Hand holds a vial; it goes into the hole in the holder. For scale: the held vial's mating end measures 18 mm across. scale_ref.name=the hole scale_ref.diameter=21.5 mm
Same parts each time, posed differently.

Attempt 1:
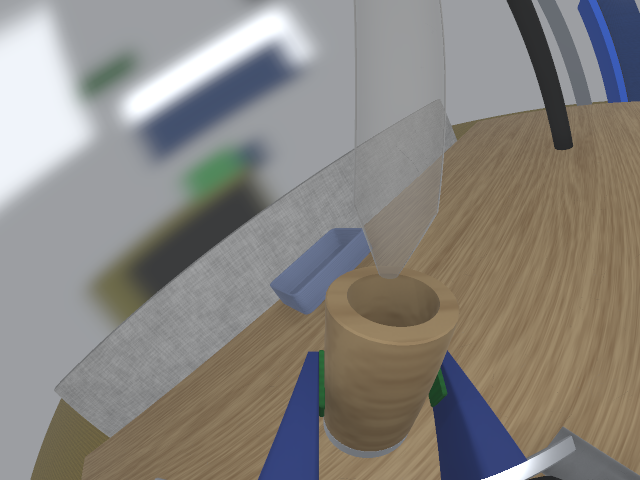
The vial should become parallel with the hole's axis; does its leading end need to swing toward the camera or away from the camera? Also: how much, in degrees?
0°

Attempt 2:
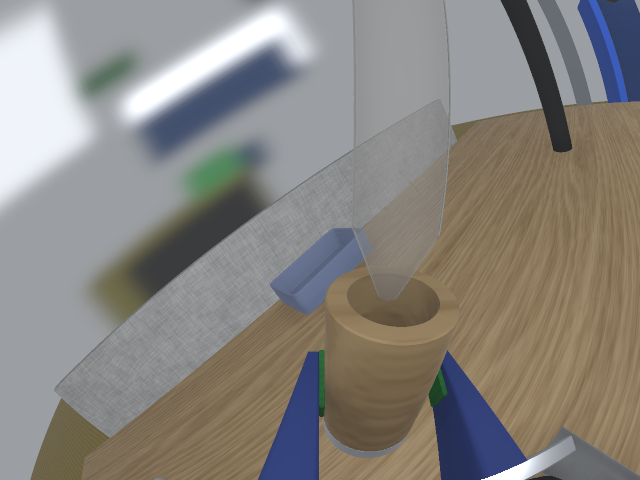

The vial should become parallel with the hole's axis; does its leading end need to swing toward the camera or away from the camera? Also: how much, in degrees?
0°

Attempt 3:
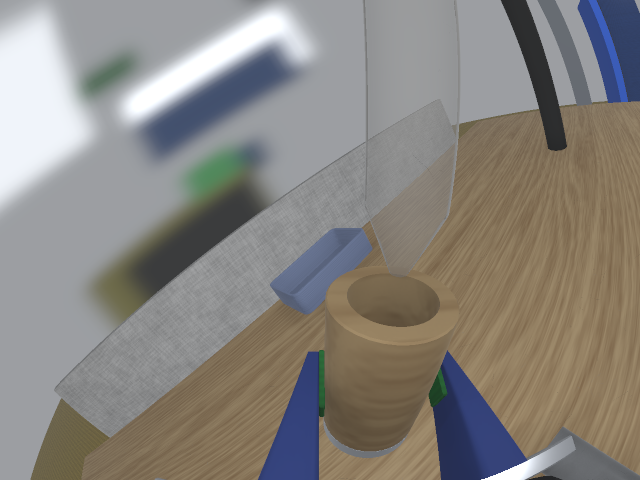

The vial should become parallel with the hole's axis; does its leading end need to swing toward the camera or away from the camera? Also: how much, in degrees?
Toward, 5°
